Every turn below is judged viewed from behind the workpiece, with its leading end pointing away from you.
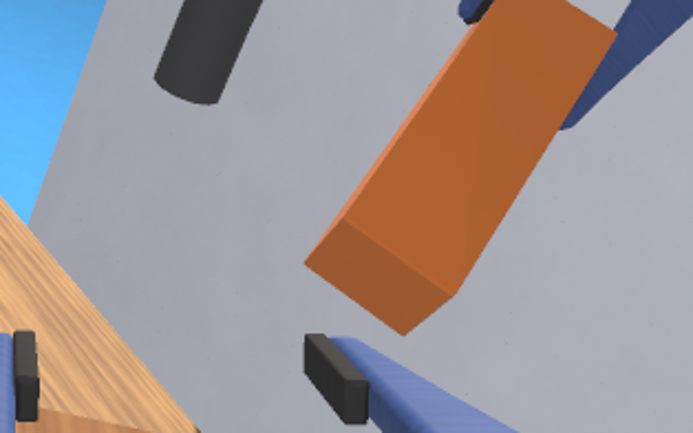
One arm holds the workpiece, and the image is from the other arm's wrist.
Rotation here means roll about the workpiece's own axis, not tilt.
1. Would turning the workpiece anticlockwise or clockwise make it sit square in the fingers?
Anticlockwise
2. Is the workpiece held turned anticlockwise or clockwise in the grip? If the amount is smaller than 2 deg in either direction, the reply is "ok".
Clockwise
